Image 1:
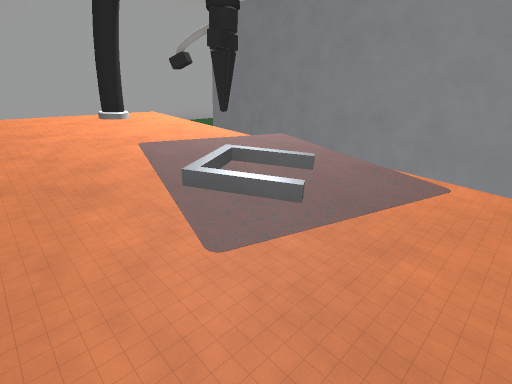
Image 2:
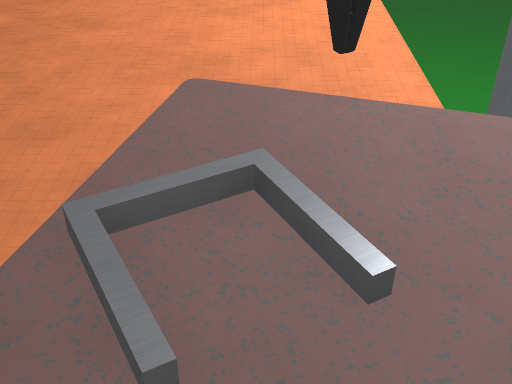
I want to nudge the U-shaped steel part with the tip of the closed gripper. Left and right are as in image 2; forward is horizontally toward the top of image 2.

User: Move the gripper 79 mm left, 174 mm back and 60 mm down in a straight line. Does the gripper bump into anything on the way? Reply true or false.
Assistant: true
